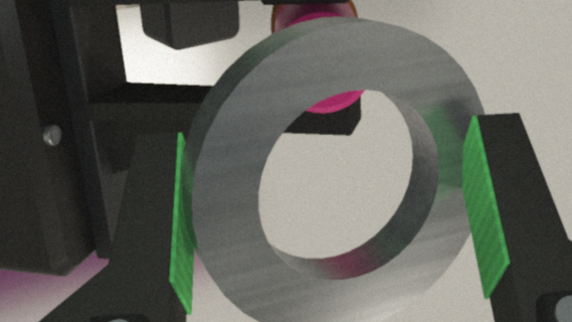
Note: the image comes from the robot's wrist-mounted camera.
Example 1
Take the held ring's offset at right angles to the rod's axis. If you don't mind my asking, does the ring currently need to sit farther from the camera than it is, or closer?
closer

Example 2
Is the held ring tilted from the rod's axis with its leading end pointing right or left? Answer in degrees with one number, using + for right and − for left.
-21

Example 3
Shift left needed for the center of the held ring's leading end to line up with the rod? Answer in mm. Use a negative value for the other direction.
-2

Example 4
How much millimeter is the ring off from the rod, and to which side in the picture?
2 mm to the left

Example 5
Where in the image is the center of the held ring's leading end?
(331, 172)

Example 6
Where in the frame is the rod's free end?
(323, 65)

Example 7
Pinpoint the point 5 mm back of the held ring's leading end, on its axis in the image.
(345, 182)

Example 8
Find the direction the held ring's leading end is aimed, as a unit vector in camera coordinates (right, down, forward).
[-0.37, -0.28, 0.89]

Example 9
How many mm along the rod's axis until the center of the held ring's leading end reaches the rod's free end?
Can't tell exactly from nearly end-on: about 24 to 38 mm. A look from the side would help.

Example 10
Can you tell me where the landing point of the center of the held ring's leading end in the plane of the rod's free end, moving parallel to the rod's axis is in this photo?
(321, 109)

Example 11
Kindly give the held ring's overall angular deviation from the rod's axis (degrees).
21°
